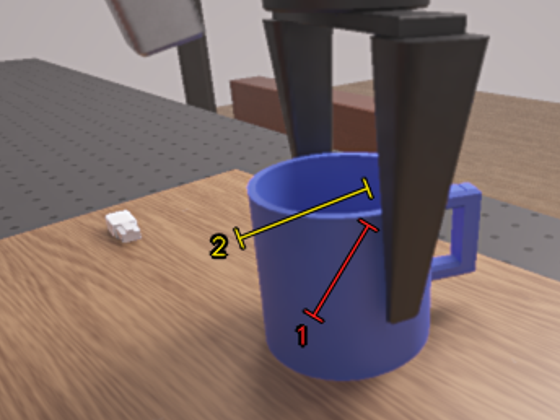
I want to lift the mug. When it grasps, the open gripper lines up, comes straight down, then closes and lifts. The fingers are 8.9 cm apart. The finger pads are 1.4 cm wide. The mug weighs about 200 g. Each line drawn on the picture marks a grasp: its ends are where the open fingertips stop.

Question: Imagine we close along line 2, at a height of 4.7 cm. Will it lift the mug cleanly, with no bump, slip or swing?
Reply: No.
